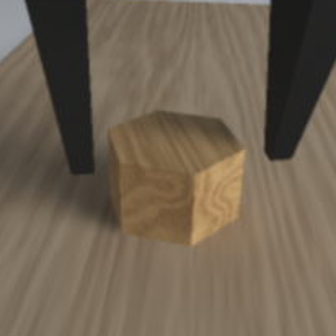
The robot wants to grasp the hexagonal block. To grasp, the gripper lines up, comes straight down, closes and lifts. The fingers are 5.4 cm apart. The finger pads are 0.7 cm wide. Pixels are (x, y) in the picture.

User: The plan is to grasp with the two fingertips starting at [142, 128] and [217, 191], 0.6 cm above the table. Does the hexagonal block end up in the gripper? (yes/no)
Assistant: no
